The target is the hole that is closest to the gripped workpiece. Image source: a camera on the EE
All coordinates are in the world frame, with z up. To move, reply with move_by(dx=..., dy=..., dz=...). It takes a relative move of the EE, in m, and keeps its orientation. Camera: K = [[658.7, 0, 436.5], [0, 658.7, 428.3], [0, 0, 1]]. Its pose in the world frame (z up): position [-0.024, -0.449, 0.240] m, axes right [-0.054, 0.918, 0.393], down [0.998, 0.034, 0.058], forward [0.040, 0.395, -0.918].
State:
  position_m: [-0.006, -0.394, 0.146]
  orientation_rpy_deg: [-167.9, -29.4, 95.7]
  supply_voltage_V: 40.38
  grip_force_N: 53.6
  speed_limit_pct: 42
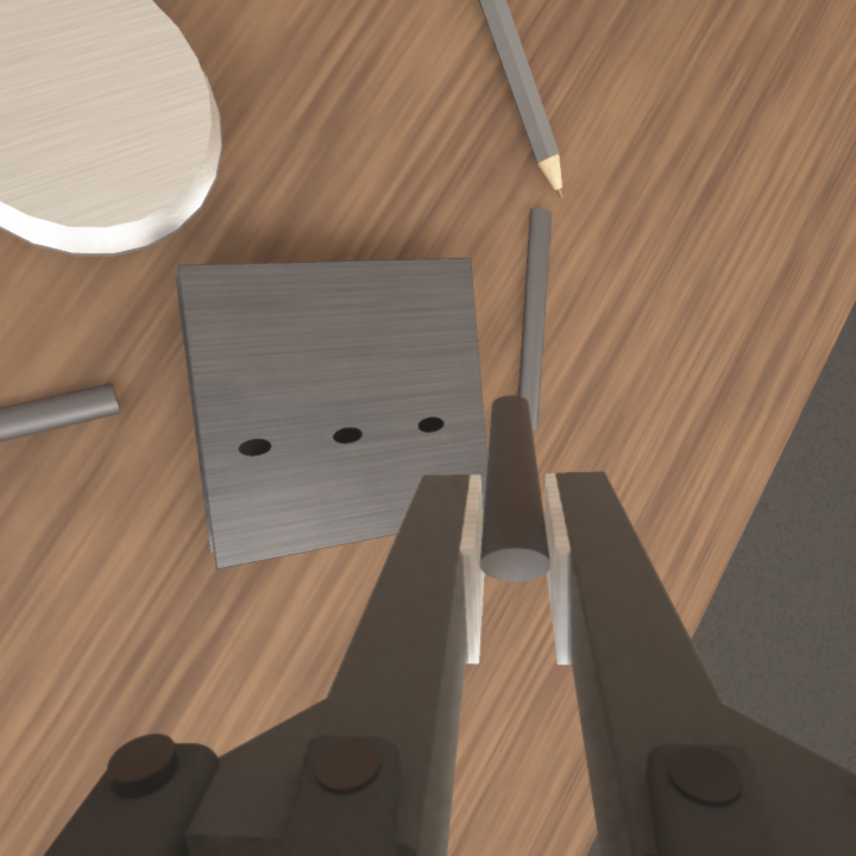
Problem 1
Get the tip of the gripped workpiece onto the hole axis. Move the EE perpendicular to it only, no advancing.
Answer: move_by(dx=0.008, dy=0.000, dz=0.000)
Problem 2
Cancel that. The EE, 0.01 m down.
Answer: move_by(dx=0.000, dy=0.000, dz=-0.010)
